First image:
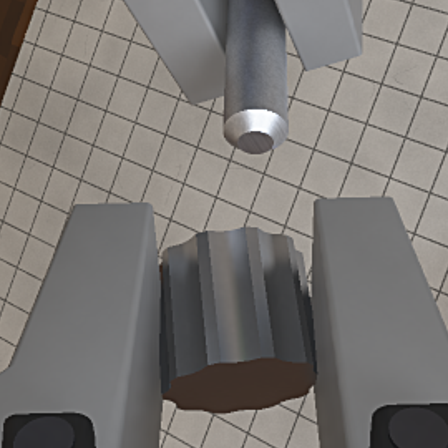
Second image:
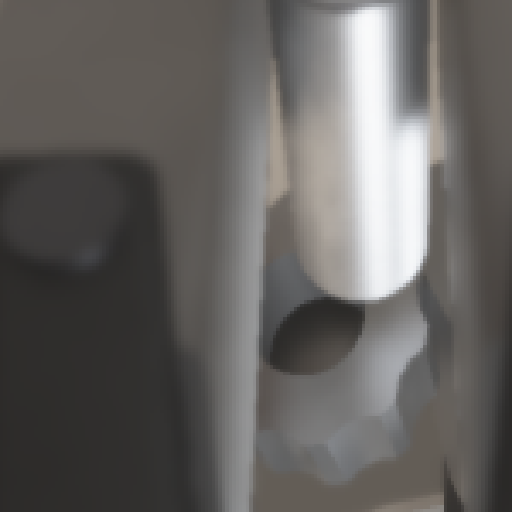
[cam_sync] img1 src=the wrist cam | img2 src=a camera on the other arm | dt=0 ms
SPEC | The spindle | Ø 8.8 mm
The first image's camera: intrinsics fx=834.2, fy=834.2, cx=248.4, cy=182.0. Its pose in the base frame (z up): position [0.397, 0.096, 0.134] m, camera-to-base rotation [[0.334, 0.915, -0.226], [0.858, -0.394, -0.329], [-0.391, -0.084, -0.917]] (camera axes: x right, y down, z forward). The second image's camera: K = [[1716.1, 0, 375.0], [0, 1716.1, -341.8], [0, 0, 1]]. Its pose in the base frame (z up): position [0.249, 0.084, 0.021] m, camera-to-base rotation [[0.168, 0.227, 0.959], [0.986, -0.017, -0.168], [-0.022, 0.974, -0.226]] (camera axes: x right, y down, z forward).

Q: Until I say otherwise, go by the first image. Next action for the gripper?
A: Swing the held knob's rear end 7 degrees to the left and 5 degrees toward the viewer, pivoting on its leading end. Move the held knob 3.1 mm to the right and 4.0 mm toward the viewer. Then push it straight on.
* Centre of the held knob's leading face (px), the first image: [228, 263]
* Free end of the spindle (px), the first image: [255, 142]
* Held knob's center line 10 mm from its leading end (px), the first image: [237, 340]
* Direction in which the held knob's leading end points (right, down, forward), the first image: [-0.11, -0.84, 0.53]
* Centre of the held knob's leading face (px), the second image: [305, 311]
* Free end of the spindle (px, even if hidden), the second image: [361, 247]
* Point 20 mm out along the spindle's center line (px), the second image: [366, 361]
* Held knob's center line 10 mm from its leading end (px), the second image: [320, 344]
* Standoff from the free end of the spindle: 16.2 mm
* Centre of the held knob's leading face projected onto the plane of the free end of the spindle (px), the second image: [294, 215]
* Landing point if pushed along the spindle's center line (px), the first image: [231, 161]
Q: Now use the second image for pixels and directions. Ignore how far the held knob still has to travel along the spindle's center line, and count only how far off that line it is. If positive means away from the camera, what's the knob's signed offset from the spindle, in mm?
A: +2.7 mm
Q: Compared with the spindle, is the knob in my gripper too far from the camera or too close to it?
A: It's too far from the camera.
